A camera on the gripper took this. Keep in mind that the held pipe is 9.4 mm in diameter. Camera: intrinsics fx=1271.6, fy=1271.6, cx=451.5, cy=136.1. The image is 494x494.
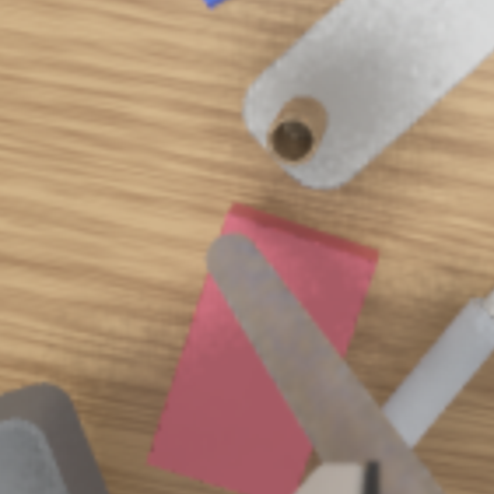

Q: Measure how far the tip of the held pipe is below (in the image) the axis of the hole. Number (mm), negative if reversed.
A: 2.8

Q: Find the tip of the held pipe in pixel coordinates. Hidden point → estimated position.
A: (232, 258)

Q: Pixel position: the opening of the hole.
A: (292, 140)

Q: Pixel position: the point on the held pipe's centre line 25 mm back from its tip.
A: (262, 302)

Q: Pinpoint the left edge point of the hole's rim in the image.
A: (271, 140)

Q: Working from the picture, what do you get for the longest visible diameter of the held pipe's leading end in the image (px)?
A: 54

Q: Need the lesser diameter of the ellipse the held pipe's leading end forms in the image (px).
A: 49

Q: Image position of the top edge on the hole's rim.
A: (291, 120)

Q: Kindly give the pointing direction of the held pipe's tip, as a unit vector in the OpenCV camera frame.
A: [-0.35, -0.19, 0.92]

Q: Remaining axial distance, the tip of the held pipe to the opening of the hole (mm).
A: Unclear from nearly end-on: probably 72 to 104 mm. A look from the side would help.

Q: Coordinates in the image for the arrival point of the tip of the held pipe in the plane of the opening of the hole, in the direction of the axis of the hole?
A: (290, 151)

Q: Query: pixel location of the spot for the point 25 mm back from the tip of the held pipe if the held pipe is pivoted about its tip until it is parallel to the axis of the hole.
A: (205, 306)
